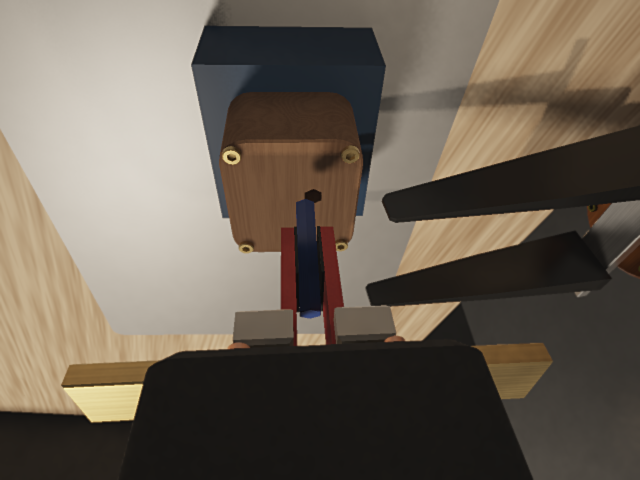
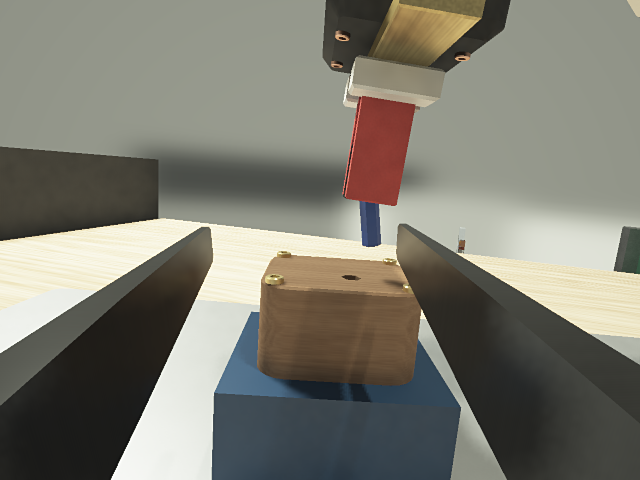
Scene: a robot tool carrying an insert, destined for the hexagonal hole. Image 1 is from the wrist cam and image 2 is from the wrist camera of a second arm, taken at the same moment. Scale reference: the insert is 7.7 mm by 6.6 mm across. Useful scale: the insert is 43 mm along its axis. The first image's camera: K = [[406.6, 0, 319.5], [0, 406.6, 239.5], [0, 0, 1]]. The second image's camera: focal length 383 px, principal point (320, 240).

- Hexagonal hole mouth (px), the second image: (351, 277)
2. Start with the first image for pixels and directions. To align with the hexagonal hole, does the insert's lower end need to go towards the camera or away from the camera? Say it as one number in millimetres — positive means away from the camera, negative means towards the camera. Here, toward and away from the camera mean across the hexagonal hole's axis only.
8
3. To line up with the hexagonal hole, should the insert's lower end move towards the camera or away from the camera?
Away
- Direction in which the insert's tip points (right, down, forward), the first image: [-0.06, -0.84, 0.54]
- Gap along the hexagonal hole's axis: 13 mm
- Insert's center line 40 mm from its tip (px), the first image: (309, 305)
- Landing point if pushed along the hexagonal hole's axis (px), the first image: (303, 182)
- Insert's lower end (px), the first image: (304, 204)
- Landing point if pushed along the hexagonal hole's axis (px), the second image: (368, 276)
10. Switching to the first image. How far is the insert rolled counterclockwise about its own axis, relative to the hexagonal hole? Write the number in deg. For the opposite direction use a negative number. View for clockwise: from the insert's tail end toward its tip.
0
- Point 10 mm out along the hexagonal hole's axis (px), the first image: (314, 213)
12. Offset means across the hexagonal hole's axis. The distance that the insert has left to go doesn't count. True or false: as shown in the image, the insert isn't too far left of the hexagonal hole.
False
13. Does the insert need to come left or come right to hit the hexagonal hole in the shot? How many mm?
Right, 3 mm
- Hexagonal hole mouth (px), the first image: (313, 196)
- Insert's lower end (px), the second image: (371, 245)
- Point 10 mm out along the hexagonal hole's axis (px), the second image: (353, 252)
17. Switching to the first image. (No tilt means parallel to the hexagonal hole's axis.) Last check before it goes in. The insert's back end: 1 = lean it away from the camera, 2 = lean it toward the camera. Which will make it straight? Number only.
2
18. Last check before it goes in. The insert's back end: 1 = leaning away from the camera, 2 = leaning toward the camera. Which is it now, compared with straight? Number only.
1
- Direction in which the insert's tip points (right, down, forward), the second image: [0.09, 0.98, 0.18]
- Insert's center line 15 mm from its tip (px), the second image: (369, 208)
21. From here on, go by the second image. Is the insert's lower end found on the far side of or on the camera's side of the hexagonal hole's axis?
Far side
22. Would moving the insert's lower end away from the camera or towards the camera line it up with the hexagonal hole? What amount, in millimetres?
Towards, 5 mm
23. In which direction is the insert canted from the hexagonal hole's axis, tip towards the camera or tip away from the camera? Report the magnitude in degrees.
Away, 2°
